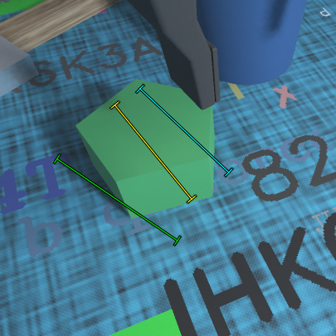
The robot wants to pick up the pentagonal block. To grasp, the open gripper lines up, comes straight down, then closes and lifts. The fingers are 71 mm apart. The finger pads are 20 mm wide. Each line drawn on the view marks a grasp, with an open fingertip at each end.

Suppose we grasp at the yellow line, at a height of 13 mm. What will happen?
It's held firmly, and lifts cleanly.
